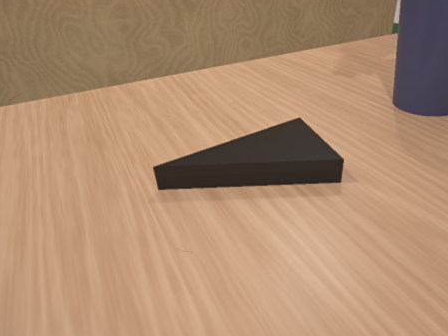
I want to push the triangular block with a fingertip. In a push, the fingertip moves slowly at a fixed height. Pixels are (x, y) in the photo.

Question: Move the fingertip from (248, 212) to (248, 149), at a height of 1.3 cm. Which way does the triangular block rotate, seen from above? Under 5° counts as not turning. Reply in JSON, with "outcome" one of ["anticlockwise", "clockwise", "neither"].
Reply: {"outcome": "clockwise"}
